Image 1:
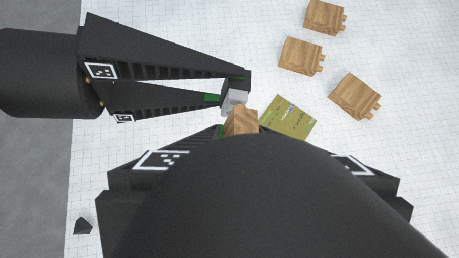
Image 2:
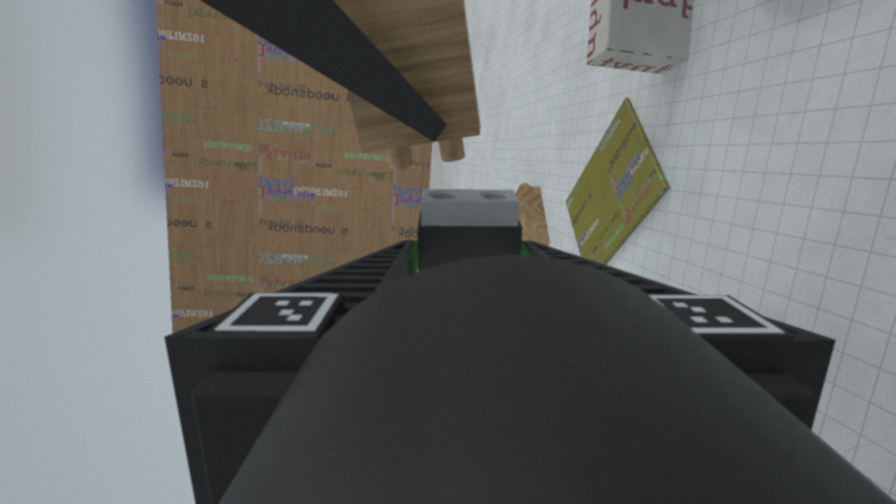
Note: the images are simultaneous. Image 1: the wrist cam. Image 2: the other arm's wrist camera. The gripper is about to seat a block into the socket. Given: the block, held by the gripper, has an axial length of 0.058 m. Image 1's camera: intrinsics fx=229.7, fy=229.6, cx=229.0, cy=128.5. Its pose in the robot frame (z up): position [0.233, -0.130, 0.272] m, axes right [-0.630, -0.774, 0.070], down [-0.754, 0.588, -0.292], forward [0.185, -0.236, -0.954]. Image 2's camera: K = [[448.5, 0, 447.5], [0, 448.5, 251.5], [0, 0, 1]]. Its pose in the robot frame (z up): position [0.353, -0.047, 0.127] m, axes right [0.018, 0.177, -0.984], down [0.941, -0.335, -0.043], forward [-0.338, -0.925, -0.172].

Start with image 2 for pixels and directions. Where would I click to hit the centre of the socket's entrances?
[469, 194]
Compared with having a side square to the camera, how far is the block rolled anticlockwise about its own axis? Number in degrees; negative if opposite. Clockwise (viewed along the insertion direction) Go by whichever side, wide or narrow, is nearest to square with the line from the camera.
-9
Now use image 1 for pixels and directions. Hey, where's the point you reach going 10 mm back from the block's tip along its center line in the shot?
[236, 124]
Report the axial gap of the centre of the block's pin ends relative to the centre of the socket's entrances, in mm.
11.5 mm
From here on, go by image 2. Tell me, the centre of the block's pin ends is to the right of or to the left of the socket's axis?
left
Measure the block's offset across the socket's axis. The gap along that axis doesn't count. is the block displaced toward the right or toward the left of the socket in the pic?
toward the left
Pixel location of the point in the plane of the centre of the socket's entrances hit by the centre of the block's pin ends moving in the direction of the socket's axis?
[428, 194]
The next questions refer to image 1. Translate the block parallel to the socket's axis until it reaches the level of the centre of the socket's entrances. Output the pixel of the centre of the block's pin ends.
[237, 100]
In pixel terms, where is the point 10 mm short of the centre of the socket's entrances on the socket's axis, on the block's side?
[232, 120]
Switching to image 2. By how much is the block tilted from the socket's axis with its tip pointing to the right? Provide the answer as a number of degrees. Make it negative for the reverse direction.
+10
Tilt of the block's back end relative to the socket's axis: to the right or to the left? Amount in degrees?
left, 10°
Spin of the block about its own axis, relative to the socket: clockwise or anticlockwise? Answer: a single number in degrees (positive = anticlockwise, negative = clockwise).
-4
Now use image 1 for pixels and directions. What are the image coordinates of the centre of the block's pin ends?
[236, 113]
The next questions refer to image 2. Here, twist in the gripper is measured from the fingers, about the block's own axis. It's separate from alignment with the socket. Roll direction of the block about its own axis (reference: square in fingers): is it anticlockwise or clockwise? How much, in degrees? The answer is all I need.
clockwise, 16°
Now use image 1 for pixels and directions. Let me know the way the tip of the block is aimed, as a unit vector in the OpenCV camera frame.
[0.02, -0.84, 0.54]
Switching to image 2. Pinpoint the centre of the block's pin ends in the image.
[427, 163]
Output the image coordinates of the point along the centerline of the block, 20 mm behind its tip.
[416, 103]
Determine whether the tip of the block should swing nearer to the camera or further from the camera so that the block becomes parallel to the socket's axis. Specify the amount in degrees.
0°
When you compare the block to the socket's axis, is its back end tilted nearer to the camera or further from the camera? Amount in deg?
0°
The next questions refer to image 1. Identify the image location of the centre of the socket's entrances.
[233, 109]
